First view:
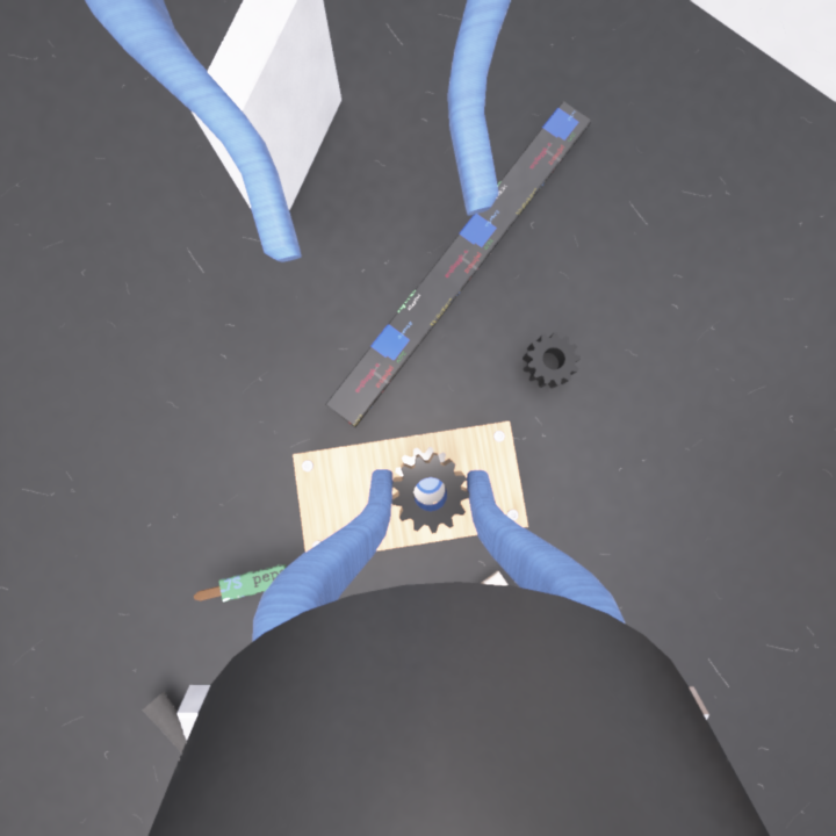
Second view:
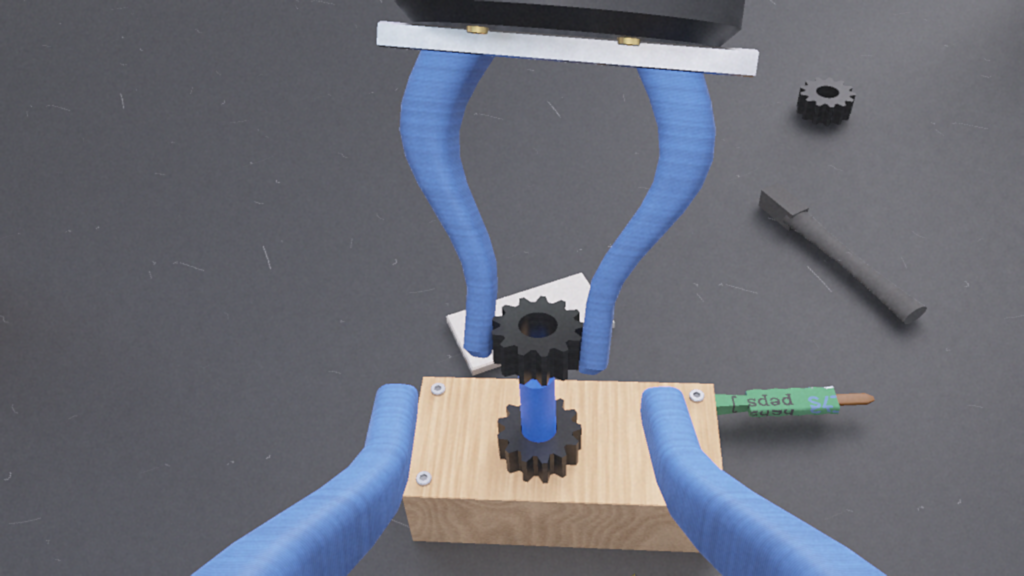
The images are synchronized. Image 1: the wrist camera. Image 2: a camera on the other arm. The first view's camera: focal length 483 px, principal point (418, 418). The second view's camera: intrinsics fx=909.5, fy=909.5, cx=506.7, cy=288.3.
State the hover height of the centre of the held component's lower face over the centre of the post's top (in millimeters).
3.3

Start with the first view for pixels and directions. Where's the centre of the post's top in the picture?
(428, 479)

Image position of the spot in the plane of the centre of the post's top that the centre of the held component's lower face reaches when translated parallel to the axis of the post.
(428, 488)

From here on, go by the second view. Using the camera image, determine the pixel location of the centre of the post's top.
(536, 371)

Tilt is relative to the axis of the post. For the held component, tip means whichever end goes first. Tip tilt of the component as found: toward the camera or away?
As found, the tip is tilted 7° toward the camera.

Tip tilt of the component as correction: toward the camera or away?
As correction, the tip should be tilted 7° away from the camera.

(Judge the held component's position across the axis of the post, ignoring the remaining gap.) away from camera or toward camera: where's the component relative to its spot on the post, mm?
away from camera, 2.9 mm

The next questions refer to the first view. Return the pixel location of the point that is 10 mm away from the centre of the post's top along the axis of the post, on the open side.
(429, 480)

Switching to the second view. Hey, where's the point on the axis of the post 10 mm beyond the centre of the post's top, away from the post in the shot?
(535, 346)

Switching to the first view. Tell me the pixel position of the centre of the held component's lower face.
(429, 489)

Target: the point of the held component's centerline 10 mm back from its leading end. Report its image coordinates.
(430, 494)

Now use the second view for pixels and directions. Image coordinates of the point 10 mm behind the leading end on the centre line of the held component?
(537, 325)

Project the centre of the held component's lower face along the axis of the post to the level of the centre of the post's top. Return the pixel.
(538, 362)

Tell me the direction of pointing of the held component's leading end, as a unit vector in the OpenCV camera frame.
[0.03, 0.79, 0.62]

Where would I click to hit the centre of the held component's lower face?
(538, 354)
